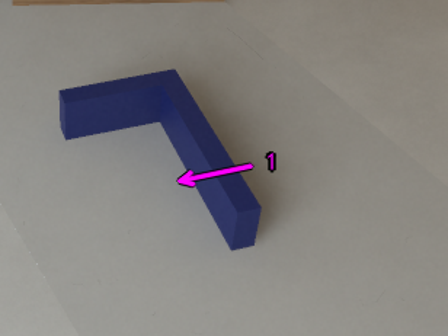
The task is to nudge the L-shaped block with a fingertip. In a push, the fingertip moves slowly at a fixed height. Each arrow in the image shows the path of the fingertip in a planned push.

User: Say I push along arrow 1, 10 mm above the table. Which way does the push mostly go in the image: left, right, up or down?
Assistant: left

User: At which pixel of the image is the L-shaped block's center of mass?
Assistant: (169, 136)

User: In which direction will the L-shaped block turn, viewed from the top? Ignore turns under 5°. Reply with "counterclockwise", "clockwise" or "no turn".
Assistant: clockwise
